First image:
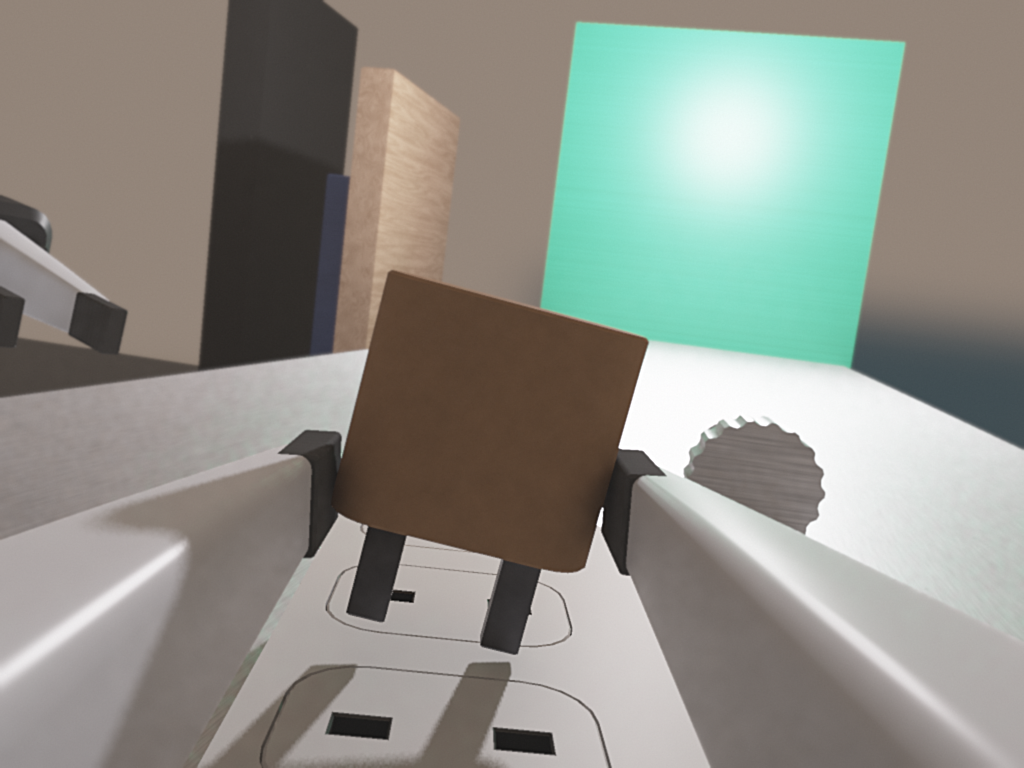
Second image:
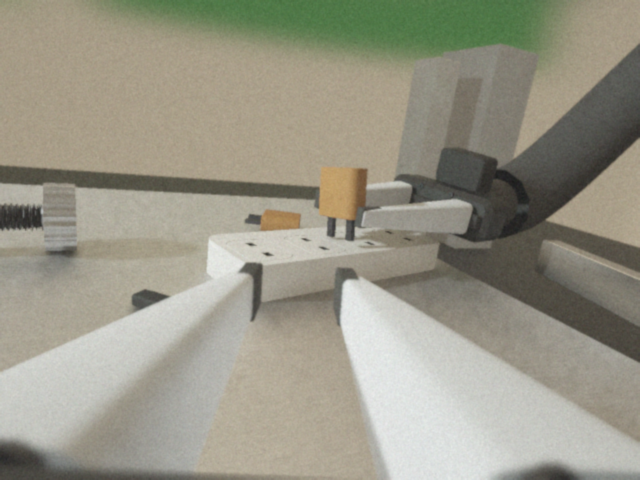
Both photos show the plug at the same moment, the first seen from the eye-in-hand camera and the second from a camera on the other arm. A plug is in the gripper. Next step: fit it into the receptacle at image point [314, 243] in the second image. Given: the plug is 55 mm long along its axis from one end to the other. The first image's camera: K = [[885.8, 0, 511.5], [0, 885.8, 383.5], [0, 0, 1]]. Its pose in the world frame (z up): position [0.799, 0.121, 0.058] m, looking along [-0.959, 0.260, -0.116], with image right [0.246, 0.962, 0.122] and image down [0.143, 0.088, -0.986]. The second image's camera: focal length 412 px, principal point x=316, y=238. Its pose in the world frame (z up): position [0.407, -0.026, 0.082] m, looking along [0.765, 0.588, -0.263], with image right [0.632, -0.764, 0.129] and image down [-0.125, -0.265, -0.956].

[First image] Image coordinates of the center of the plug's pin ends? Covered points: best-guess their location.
x=432, y=631
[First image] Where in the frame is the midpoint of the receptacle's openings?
x=451, y=601
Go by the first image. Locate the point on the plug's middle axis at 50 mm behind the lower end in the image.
x=512, y=332
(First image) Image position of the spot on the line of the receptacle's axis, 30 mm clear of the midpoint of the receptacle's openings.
x=469, y=444
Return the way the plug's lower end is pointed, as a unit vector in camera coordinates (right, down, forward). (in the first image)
[-0.26, 0.96, 0.11]
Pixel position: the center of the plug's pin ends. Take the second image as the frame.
x=340, y=238
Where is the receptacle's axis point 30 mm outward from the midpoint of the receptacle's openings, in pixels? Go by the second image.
x=319, y=204
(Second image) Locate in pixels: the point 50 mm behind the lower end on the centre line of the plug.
x=343, y=174
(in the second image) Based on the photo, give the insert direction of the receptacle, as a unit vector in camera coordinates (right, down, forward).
[-0.13, 0.96, 0.26]
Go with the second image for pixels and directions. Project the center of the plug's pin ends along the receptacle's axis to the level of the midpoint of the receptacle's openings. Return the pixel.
x=339, y=242
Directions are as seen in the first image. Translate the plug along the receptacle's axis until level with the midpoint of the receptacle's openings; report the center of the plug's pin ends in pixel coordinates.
x=430, y=650
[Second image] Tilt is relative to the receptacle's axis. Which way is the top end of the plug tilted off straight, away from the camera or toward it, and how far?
Away from the camera, 6.0 degrees
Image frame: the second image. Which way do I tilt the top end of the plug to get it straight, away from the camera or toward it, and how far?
Toward the camera, 6.0 degrees
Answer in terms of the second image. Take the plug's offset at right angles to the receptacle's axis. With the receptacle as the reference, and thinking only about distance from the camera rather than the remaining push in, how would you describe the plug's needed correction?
Closer to the camera
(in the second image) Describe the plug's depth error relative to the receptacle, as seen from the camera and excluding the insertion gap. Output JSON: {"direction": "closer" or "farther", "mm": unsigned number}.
{"direction": "farther", "mm": 13.1}
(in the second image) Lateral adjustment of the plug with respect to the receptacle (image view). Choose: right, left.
Left
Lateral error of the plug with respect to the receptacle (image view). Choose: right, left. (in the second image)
Right
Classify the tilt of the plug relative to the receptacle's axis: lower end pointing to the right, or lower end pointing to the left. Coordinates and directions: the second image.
Right
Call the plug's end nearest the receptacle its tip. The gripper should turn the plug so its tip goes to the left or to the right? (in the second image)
So the tip goes to the left.
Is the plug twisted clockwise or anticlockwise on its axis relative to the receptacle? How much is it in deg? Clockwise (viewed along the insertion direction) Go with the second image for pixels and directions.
Clockwise, 0.8°
